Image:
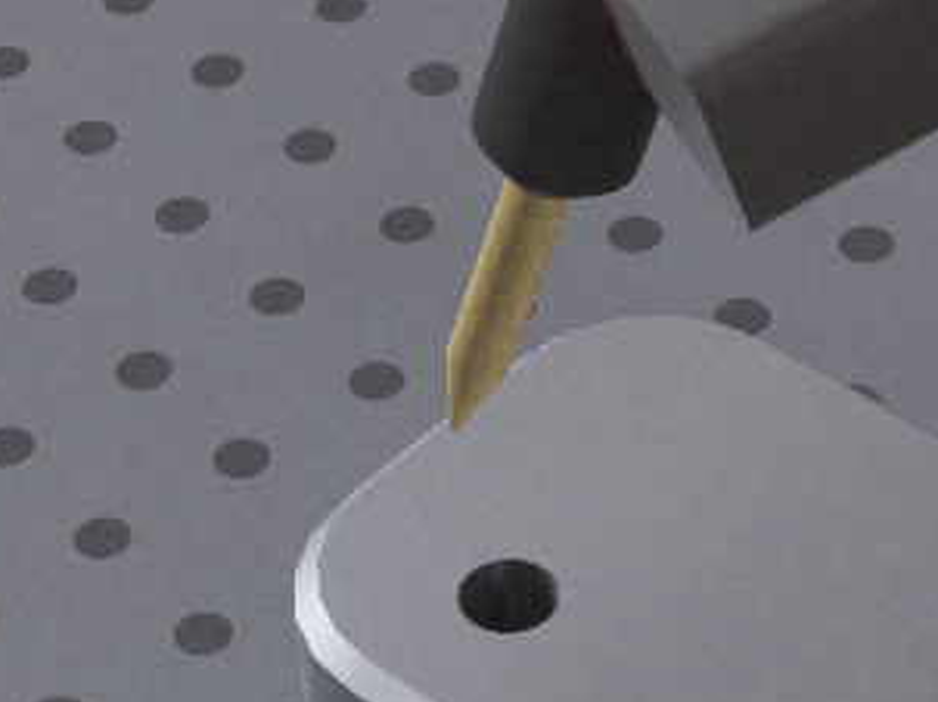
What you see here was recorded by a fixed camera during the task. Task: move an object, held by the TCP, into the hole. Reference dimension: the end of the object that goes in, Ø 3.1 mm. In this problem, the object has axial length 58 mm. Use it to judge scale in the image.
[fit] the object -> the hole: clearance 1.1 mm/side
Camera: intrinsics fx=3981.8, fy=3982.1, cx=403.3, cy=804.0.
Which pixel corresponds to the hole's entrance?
(508, 595)
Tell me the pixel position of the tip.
(454, 428)
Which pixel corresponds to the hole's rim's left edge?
(457, 598)
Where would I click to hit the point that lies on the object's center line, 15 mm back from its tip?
(535, 197)
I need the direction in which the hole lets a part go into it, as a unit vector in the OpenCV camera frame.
[0.05, 0.65, 0.75]
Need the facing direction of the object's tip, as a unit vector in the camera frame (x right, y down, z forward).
[-0.24, 0.63, 0.74]
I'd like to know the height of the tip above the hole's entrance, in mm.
12
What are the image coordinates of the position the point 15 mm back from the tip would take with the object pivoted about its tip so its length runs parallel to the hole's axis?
(439, 188)
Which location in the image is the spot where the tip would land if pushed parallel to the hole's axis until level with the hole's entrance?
(465, 607)
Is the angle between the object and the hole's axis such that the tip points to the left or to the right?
Left
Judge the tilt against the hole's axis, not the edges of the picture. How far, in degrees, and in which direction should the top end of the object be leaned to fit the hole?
16.8° to the left
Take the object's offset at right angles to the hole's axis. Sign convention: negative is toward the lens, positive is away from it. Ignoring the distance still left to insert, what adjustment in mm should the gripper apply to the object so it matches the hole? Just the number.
1
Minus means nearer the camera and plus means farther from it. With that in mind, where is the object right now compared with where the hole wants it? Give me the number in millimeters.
-1 mm
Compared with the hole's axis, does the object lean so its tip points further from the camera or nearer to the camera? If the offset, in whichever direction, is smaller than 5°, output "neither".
neither
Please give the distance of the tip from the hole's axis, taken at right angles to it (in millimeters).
2
